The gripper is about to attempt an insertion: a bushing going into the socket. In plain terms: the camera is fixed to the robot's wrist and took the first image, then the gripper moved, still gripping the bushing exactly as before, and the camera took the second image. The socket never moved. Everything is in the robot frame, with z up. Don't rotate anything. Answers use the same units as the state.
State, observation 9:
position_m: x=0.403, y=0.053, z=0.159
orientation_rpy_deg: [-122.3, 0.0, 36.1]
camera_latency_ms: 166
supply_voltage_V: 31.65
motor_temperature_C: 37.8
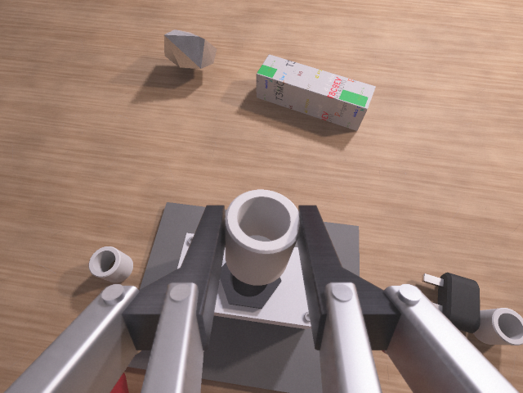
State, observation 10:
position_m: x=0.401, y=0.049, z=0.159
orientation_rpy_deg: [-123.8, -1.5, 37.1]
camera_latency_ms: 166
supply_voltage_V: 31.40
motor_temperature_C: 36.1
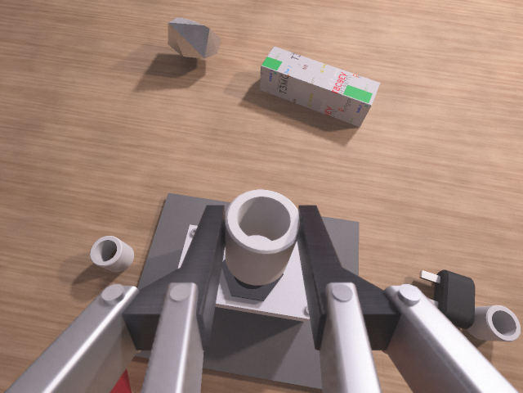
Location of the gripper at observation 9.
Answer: x=0.403, y=0.053, z=0.159

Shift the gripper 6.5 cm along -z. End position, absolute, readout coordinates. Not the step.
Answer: x=0.401, y=0.049, z=0.094
